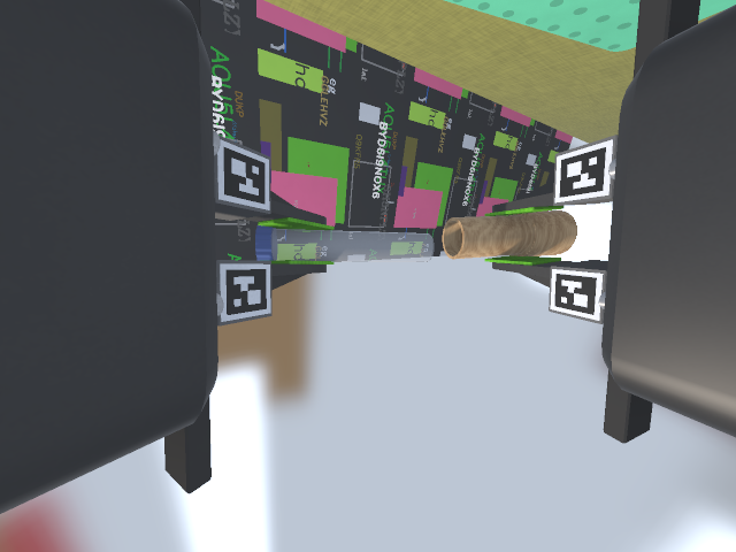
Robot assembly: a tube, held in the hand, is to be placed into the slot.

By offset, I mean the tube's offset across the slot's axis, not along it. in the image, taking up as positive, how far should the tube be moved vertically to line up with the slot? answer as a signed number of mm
+3.7 mm

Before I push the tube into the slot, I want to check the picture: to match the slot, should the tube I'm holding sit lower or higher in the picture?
higher

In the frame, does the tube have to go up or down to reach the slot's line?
It has to go up in the frame.

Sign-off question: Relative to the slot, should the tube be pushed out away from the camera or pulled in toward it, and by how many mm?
In toward the camera, 2.7 mm

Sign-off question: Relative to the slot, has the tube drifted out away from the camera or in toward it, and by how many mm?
Out away from the camera, 2.7 mm

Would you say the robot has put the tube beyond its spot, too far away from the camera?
Yes

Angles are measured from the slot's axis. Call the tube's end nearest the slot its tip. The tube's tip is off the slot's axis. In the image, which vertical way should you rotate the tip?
Up

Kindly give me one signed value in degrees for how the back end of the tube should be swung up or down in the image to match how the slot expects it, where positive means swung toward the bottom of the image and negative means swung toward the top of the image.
+4°
